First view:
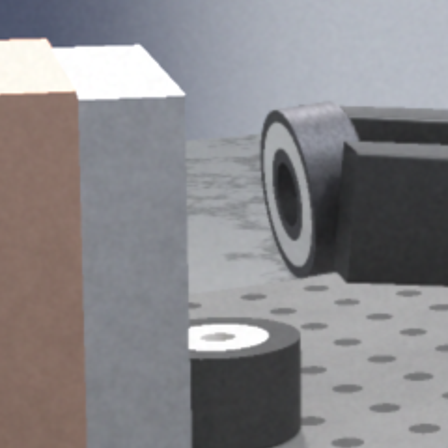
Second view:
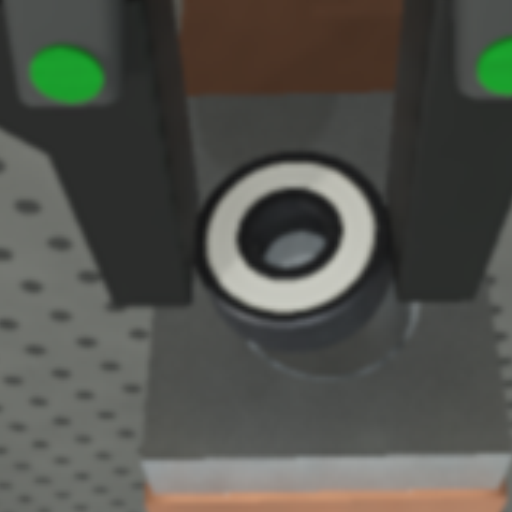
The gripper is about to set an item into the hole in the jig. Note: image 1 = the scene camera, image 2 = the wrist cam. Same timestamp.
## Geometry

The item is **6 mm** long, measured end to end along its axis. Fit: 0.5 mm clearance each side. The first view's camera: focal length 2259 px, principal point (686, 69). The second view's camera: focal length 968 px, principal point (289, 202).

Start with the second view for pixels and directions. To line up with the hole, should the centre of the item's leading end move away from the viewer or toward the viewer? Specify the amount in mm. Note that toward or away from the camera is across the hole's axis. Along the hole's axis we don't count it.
4.4 mm away
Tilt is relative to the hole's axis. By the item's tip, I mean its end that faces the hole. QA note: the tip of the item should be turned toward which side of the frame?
Left
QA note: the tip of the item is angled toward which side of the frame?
Right
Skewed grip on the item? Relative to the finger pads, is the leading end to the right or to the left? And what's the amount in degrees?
8 deg right
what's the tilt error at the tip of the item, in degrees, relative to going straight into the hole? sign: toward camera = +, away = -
-6°
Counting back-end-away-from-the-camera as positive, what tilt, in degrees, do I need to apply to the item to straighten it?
6 degrees
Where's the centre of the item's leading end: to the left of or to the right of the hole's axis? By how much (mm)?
2.8 mm left
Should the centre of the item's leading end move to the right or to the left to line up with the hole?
right
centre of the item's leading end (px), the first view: (287, 194)
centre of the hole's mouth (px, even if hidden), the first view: (165, 247)
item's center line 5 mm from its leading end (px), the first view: (331, 186)
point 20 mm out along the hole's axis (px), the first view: (355, 235)
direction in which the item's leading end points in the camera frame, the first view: [-0.88, 0.14, -0.45]
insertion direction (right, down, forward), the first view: [-0.94, 0.04, -0.34]
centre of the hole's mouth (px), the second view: (326, 294)
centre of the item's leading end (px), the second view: (299, 263)
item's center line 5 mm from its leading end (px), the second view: (291, 239)
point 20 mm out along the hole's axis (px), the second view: (329, 186)
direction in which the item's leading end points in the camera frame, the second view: [0.15, 0.50, 0.85]
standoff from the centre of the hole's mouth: 13.3 mm
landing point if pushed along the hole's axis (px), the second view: (299, 329)
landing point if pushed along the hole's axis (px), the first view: (160, 201)
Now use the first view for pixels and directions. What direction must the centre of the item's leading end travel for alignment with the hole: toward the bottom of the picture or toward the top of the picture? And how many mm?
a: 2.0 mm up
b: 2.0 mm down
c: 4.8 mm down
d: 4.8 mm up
c
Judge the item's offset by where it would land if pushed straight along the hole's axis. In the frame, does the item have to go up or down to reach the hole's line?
It has to go down in the frame.
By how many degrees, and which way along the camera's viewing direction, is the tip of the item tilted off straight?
7° toward the camera
